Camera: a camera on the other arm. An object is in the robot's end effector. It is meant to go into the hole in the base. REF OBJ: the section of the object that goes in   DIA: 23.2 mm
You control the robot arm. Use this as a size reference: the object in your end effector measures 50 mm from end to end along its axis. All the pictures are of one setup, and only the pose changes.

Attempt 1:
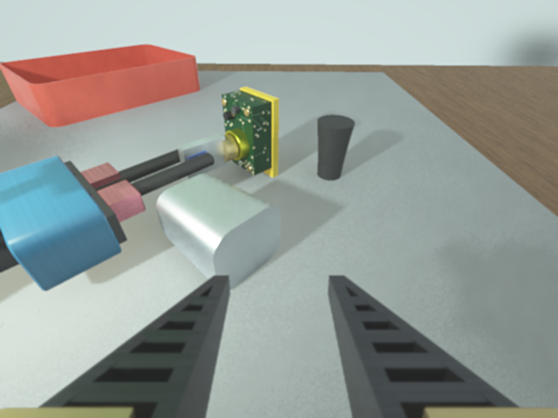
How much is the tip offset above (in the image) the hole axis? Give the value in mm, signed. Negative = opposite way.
0.0
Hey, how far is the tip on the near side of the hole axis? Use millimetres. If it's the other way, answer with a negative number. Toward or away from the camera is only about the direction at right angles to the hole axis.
0.0
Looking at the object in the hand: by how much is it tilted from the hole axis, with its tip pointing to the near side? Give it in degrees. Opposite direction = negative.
0
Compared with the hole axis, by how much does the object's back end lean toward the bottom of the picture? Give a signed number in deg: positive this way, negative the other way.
0

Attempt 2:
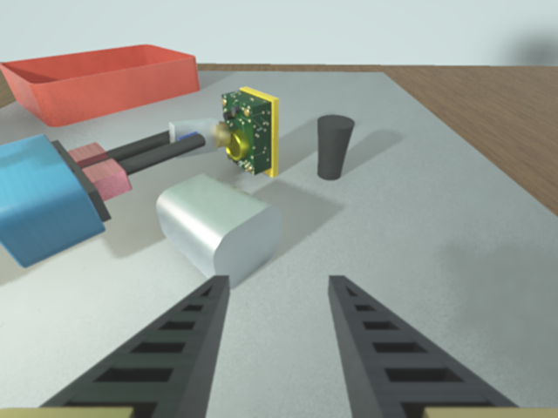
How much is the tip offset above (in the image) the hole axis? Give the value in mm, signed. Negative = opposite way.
12.9
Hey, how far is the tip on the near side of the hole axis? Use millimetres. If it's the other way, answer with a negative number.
0.2
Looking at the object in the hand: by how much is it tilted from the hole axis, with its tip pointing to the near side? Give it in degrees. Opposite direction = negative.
-4
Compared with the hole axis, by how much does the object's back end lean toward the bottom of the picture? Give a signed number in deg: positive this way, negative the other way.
-8

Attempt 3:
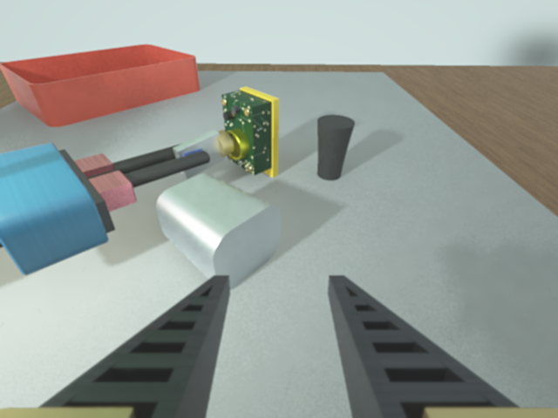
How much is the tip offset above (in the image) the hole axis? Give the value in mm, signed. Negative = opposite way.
5.8
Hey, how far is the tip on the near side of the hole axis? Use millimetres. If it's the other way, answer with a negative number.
-0.9
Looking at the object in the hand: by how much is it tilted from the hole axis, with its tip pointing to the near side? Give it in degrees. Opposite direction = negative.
4
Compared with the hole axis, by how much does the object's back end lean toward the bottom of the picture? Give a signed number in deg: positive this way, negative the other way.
6

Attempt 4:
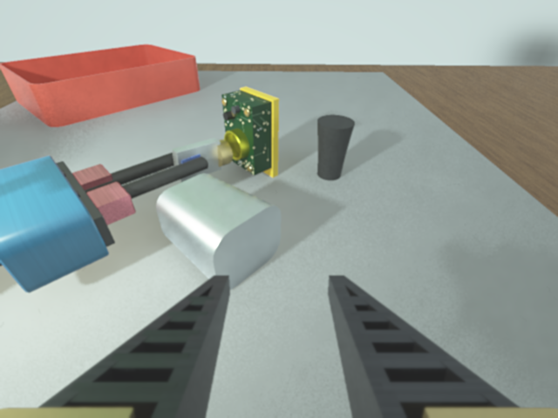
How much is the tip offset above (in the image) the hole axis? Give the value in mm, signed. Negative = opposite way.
-2.7
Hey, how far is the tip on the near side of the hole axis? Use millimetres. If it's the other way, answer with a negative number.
-2.4
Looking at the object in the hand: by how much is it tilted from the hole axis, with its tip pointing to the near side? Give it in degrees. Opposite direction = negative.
-2
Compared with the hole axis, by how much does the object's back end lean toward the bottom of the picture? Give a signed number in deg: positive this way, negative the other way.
-3

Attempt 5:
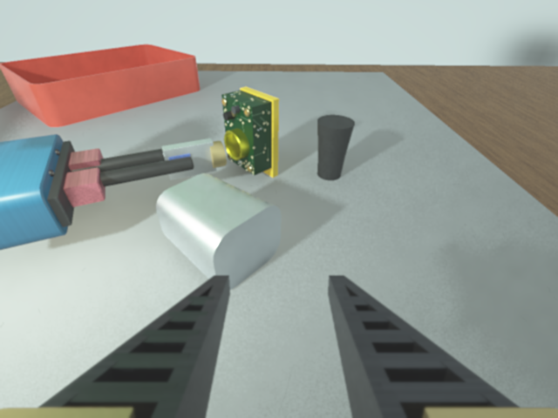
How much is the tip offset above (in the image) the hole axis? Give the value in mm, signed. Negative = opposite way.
-3.1
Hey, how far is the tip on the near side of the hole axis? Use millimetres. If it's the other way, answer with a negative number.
5.0
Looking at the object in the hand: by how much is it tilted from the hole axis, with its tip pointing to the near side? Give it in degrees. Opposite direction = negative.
16
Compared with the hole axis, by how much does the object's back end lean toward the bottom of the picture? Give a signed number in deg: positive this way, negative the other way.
-9

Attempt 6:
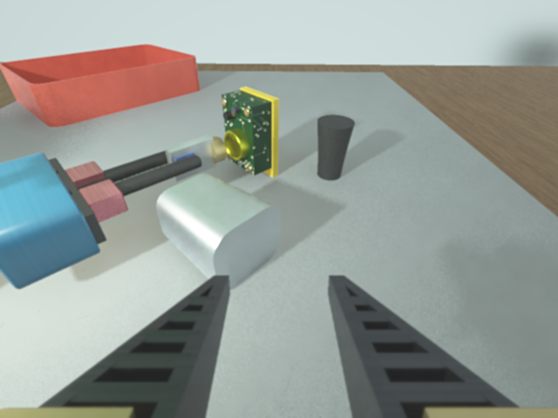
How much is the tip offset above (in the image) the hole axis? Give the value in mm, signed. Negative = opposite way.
2.1
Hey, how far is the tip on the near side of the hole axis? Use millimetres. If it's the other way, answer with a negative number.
-4.8
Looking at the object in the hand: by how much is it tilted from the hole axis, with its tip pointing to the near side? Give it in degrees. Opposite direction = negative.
0
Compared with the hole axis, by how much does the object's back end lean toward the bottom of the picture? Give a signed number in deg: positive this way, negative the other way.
1
